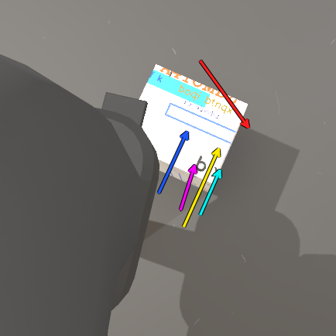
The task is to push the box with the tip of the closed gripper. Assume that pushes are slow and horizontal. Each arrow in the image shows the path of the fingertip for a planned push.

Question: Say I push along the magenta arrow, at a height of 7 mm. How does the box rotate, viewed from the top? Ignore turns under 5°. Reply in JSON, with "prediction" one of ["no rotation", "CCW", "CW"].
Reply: {"prediction": "CCW"}
